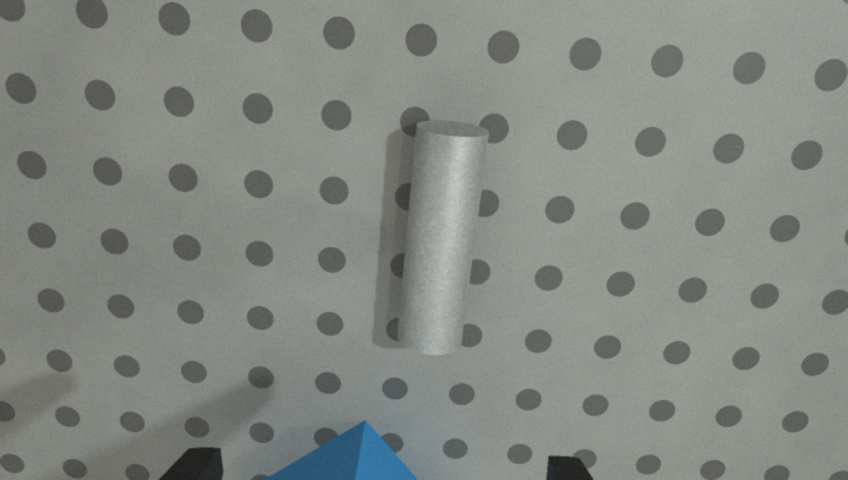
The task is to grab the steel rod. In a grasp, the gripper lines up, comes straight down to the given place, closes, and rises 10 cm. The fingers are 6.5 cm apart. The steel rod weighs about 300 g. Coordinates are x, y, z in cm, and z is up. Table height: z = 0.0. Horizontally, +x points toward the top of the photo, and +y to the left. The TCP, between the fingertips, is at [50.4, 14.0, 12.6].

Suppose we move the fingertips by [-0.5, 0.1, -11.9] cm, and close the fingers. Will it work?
Yes
